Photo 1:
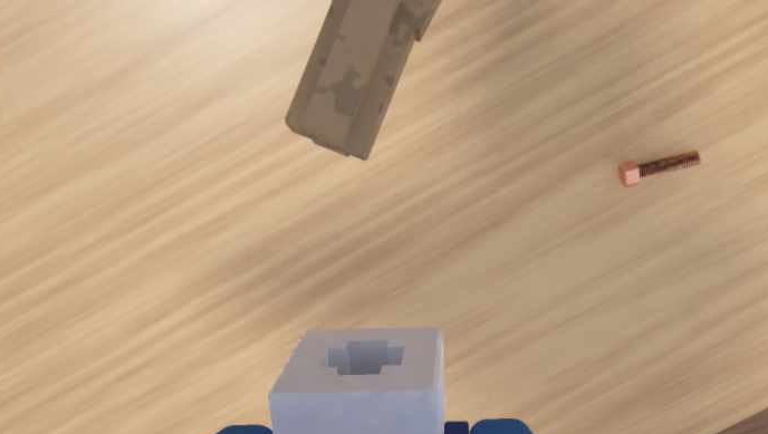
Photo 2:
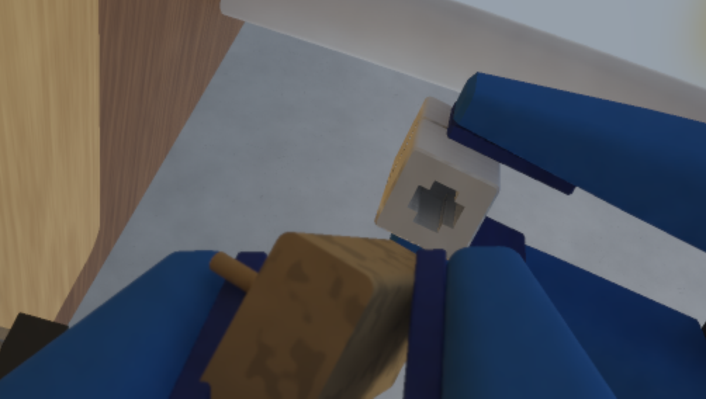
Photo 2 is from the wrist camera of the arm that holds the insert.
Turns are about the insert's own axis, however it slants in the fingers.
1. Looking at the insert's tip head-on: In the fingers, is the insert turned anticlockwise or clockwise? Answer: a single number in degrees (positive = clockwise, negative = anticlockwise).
-29.3
